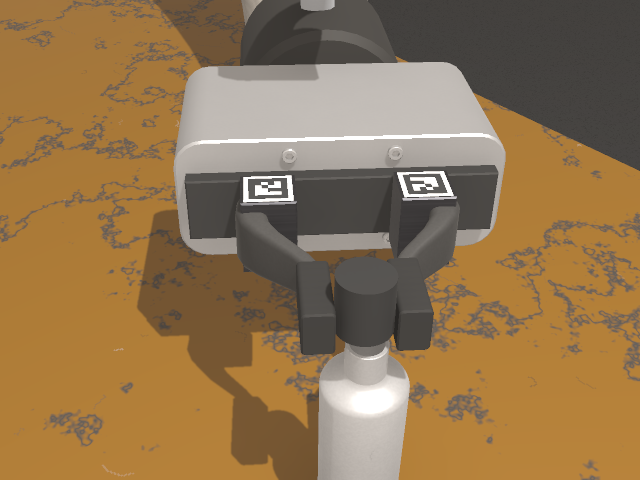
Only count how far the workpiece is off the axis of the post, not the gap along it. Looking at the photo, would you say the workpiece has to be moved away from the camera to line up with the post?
No
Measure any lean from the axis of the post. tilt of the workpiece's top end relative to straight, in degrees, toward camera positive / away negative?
-5°
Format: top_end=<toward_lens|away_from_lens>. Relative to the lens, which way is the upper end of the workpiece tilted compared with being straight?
top_end=away_from_lens
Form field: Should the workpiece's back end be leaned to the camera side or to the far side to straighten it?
The back end should be leaned 5° to the camera side.
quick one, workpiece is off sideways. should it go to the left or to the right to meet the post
to the right
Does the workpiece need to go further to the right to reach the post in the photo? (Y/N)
Y
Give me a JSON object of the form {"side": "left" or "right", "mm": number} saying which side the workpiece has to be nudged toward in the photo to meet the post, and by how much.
{"side": "right", "mm": 1.3}
